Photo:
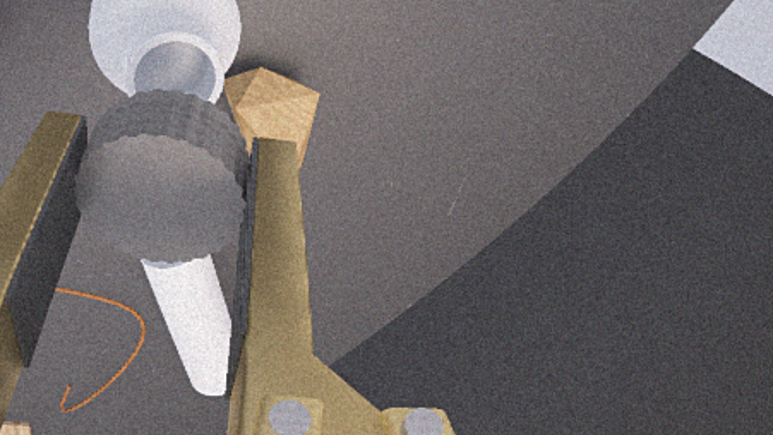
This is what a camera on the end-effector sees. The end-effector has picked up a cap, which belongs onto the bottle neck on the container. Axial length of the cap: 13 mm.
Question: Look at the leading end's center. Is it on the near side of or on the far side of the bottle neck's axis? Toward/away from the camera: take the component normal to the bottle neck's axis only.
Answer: Far side
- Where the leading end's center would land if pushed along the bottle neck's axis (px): (160, 94)
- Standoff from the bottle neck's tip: 27.4 mm
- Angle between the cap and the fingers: 0°
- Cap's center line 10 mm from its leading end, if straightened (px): (173, 186)

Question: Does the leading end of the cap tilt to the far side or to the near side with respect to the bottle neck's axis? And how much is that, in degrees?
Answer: Near side, 7°

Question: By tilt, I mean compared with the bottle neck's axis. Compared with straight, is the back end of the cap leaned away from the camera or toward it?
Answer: Away from the camera
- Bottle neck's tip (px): (175, 79)
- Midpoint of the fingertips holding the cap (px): (166, 165)
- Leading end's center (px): (169, 156)
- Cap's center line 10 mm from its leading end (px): (160, 193)

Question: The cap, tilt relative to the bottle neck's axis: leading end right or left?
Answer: Right
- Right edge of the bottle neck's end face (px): (222, 71)
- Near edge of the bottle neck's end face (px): (167, 35)
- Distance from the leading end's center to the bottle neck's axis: 4.8 mm
